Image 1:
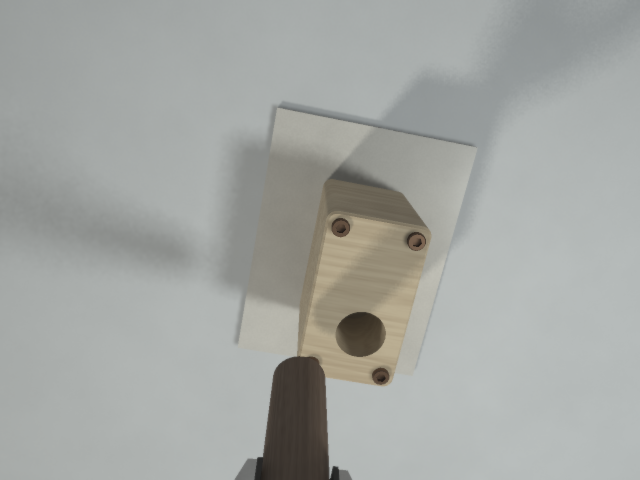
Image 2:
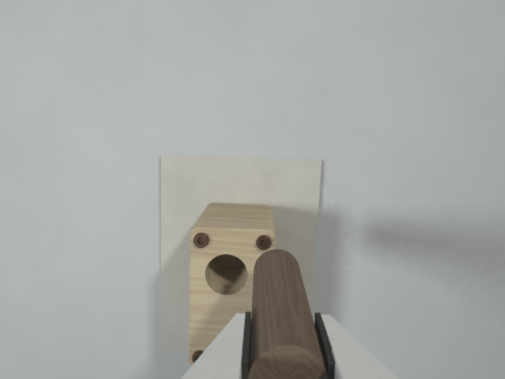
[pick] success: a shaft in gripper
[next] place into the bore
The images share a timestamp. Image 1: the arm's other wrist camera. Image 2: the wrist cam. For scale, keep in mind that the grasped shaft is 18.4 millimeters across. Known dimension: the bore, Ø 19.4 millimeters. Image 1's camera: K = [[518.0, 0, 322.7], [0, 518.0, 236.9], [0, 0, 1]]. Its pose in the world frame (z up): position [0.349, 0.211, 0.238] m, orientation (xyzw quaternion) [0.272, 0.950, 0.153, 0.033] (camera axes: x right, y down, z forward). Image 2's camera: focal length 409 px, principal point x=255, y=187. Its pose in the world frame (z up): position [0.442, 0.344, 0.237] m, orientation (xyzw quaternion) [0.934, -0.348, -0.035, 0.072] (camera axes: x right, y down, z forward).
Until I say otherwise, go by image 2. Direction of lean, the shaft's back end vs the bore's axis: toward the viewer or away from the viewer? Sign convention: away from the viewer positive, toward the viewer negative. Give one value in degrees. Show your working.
Tip at x=276, y=271
50 mm back along its center line: x=283, y=336
If it were straight, that would be at x=283, y=336
The difference has a component of 0.0 px toward the viewer
At about 3.34 px/mm, that's 0.0 / 3.34 = 0.0 mm
Its back end leans asin(0.0 / 50) = 0° that way
So: 0
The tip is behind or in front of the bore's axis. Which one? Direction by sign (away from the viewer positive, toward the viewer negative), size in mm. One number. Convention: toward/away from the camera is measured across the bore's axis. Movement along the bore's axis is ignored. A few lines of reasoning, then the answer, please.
Image 2: tip at x=276, y=271, bore at x=226, y=274
Image 1: tip at x=299, y=379, bore at x=360, y=334
Let g be the gap along the axis, d the offset away from image 2's camera, and s the offset to the right in image 2
s ≈ 21.2 mm
In image 2 it looks -5.7 mm out along the axis: 0.37 g + 0.92 d - 0.14 s = -5.7
In image 1 it looks 11.4 mm out along the axis: 0.49 g - 0.8 d - 0.35 s = 11.4
Solving: g = 20.3 mm, d = -11.1 mm
So: -11.1
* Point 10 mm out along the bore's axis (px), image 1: x=363, y=348
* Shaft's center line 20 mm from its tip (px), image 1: x=297, y=415
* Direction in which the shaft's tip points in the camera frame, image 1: [-0.02, -0.31, 0.95]
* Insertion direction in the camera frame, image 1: [-0.02, -0.31, 0.95]
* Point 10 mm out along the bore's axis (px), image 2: x=224, y=283
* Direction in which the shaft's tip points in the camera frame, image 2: [0.02, -0.16, 0.99]
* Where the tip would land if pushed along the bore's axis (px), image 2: x=275, y=254
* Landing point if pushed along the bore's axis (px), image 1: x=300, y=349
